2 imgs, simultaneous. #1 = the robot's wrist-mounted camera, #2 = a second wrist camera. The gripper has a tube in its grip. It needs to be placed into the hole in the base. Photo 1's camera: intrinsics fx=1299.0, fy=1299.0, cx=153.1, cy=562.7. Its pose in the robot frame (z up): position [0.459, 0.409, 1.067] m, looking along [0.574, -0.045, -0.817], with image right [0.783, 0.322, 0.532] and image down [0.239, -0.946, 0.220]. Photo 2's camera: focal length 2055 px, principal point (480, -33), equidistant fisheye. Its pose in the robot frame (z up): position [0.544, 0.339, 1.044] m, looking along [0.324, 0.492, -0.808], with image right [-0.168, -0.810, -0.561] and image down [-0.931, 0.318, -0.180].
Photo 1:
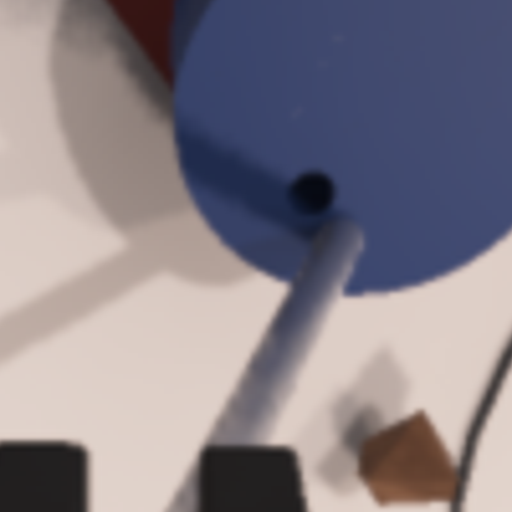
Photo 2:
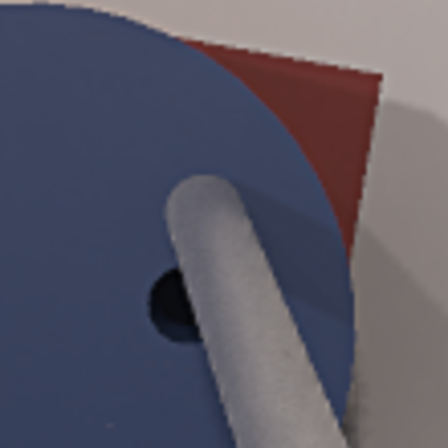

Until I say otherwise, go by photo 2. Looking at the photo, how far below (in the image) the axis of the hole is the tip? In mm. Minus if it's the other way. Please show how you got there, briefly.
Tip at (203, 211), hole at (187, 304)
Gap along the axis ≈ 1.3 mm
Pushed straight in, it lands at (204, 211)
Its miss has a component of 94.0 px toward the top of the picture
Scale that way ≈ 10.83 px/mm
Offset = 94.0 / 10.83 = 8.7 mm
Answer: -8.7
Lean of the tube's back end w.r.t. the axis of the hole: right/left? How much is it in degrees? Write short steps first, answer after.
Tip at (203, 211)
50 mm back along its center line: (290, 444)
If it were straight, that would be at (192, 239)
The difference has a component of 96.9 px right
At about 14.71 px/mm, that's 96.9 / 14.71 = 6.6 mm
Its back end leans asin(6.6 / 50) = 8° that way, so its tip points left
Answer: 8° right
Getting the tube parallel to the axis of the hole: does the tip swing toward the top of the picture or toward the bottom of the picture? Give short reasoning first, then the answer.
Tip at (203, 211)
50 mm back along its center line: (290, 444)
If it were straight, that would be at (192, 239)
The difference has a component of 208.7 px toward the bottom of the picture
At about 14.59 px/mm, that's 208.7 / 14.59 = 14.3 mm
Its back end leans asin(14.3 / 50) = 17° that way, so its tip points toward the top of the picture
Answer: down
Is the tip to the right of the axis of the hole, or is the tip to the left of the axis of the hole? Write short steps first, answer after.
Tip at (203, 211), hole at (187, 304)
Gap along the axis ≈ 1.3 mm
Pushed straight in, it lands at (204, 211)
Its miss has a component of 16.6 px right
Scale that way ≈ 10.84 px/mm
Offset = 16.6 / 10.84 = 1.5 mm
Answer: right
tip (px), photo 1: (341, 239)
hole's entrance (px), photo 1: (311, 193)
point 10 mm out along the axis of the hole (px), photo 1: (317, 225)
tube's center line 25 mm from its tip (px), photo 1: (307, 305)
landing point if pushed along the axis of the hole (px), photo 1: (340, 235)
